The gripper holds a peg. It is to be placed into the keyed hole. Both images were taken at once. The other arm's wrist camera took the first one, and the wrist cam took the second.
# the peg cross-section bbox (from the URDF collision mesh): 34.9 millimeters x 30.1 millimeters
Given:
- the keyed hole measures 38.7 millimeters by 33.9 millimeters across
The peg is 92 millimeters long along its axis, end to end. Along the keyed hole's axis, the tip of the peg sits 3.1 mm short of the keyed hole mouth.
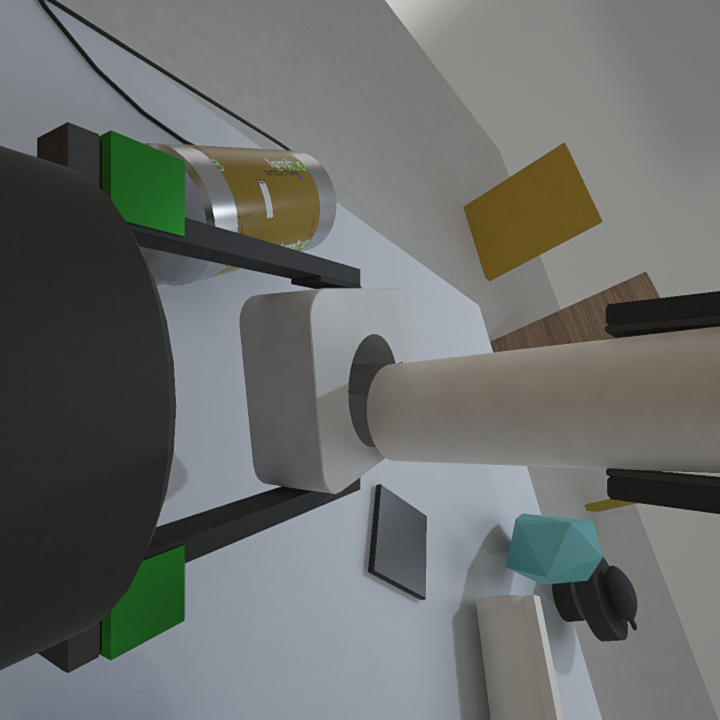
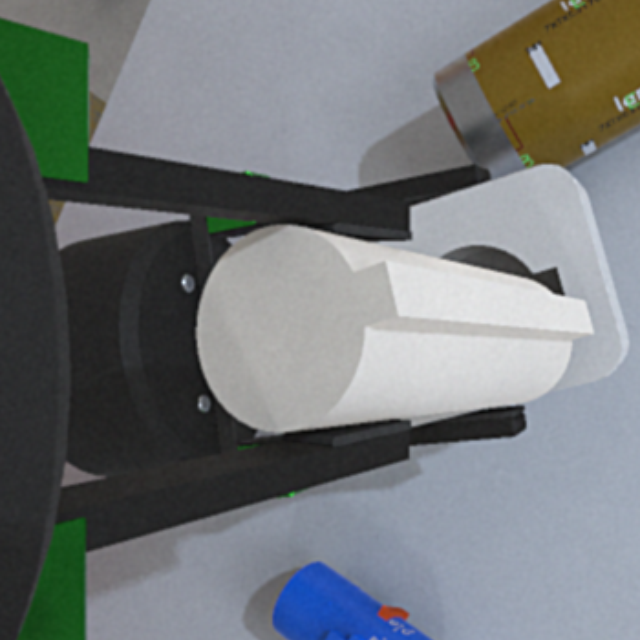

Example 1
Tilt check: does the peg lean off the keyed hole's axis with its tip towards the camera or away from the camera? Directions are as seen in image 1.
Away
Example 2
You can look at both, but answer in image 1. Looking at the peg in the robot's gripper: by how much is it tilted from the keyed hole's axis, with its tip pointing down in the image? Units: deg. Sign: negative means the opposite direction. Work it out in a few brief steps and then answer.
Tip at (396, 412)
50 mm back along its center line: (563, 405)
If it were straight, that would be at (570, 419)
The difference has a component of 14.4 px up in the image
At about 3.93 px/mm, that's 14.4 / 3.93 = 3.7 mm
Its back end leans asin(3.7 / 50) = 4° that way, so its tip points down in the image
=> 4
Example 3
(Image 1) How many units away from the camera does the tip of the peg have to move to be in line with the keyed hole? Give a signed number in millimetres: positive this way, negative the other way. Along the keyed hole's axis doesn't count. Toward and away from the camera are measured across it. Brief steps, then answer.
Image 1: tip at (396, 412), keyed hole at (375, 390)
Image 2: tip at (510, 340), keyed hole at (477, 314)
Let g be the gap along the axis, d the offset away from image 1's camera, and s the offset downward in image 1
s ≈ 6.5 mm
In image 1 it looks 6.5 mm out along the axis: 0.9 g + 0.44 d - 0.01 s = 6.5
In image 2 it looks -7.4 mm out along the axis: 0.23 g - 0.97 d + 0.04 s = -7.4
Solving: g = 3.1 mm, d = 8.6 mm
=> -8.6
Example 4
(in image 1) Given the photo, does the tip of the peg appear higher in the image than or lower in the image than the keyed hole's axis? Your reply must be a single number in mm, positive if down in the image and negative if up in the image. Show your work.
Tip at (396, 412), keyed hole at (375, 390)
Gap along the axis ≈ 3.1 mm
Pushed straight in, it lands at (387, 411)
Its miss has a component of 21.1 px down in the image
Scale that way ≈ 3.26 px/mm
Offset = 21.1 / 3.26 = 6.5 mm
=> 6.5
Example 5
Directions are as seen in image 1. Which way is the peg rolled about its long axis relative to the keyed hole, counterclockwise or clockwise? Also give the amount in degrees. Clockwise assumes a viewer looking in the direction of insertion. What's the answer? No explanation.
Counterclockwise, 1°
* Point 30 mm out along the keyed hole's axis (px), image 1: (475, 392)
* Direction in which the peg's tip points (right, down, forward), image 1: [-0.78, 0.10, 0.62]
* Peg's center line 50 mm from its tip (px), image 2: (411, 334)
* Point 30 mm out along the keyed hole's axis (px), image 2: (445, 317)
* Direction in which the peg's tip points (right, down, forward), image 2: [0.46, 0.07, 0.88]
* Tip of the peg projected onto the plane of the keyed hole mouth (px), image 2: (513, 339)
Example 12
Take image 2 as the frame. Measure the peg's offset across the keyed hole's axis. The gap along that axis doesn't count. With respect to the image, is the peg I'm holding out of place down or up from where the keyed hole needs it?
down
